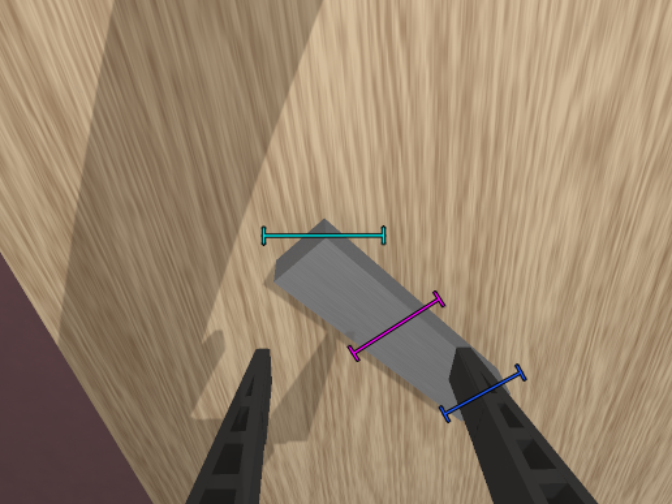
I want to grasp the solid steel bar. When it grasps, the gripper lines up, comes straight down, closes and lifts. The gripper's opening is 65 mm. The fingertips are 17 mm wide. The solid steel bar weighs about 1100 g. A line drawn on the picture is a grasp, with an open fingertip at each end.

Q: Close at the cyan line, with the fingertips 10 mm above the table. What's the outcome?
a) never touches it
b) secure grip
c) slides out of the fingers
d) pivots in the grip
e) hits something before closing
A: c
